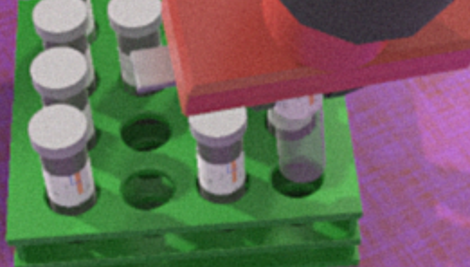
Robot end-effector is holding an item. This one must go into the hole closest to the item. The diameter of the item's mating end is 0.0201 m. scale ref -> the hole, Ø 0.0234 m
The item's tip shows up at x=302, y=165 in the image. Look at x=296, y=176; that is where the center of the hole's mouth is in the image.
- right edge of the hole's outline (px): x=322, y=176
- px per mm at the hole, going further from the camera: 1.8
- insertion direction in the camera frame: [-0.01, 0.62, 0.78]
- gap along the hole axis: 19.9 mm
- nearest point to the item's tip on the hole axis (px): x=296, y=148
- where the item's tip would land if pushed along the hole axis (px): x=302, y=193
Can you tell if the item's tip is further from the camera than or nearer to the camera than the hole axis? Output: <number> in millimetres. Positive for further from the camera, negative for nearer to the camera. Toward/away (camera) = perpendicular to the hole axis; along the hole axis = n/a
-9.8
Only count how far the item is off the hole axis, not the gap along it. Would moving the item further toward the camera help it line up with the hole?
No
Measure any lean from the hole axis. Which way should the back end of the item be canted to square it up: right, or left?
It should be canted right.
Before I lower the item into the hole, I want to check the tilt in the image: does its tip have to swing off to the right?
No
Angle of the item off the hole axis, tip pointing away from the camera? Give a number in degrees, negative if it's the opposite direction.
-2
